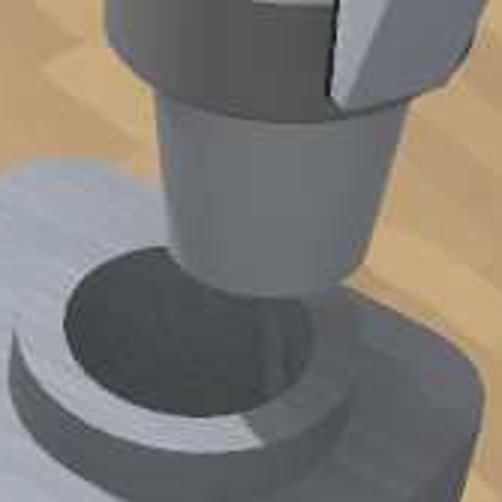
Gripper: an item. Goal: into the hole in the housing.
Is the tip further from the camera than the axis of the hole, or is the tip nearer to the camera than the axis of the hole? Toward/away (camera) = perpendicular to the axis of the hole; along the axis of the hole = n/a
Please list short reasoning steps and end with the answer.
Tip at (267, 239), hole at (188, 329)
Gap along the axis ≈ 11.2 mm
Pushed straight in, it lands at (252, 313)
Its miss has a component of 25.7 px further from the camera
Scale that way ≈ 6.02 px/mm
Offset = 25.7 / 6.02 = 4.3 mm
Final answer: Further
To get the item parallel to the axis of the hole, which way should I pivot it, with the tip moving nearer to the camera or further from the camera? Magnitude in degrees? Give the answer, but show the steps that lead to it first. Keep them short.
Tip at (267, 239)
30 mm back along its center line: (289, 4)
If it were straight, that would be at (308, 26)
The difference has a component of 21.4 px further from the camera
At about 6.01 px/mm, that's 21.4 / 6.01 = 3.6 mm
Its top leans asin(3.6 / 30) = 7° that way, so its tip points nearer to the camera
Final answer: 7° further
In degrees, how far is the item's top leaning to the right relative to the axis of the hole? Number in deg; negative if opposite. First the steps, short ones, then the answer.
Tip at (267, 239)
30 mm back along its center line: (289, 4)
If it were straight, that would be at (308, 26)
The difference has a component of 22.3 px to the left
At about 9.56 px/mm, that's 22.3 / 9.56 = 2.3 mm
Its top leans asin(2.3 / 30) = 4° that way, so its tip points to the right
Final answer: -4
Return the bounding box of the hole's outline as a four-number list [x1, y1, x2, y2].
[63, 245, 313, 417]
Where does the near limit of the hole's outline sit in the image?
(172, 415)
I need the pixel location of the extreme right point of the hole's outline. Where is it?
(313, 349)
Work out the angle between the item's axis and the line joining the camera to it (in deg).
56
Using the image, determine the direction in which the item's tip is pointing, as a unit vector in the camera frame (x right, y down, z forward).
[0.06, 0.72, 0.69]
